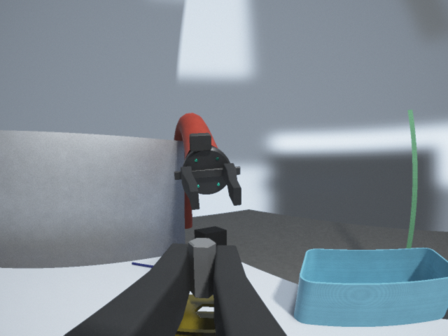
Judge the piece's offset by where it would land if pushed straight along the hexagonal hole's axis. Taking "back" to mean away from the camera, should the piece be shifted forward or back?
forward

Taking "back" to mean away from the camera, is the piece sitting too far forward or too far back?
too far back

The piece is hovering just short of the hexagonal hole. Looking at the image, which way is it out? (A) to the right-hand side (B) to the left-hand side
B

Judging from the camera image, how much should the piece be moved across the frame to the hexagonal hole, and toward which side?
2.4 mm toward the right
